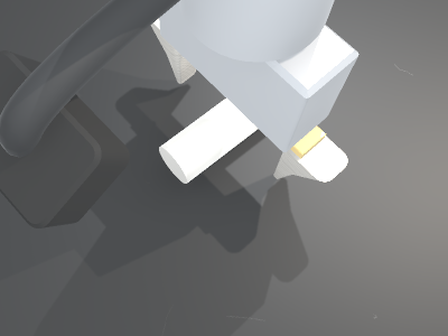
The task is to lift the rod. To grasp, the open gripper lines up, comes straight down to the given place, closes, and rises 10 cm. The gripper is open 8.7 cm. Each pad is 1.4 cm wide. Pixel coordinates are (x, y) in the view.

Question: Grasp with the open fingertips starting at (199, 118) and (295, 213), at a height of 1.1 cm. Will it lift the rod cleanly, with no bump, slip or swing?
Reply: Yes
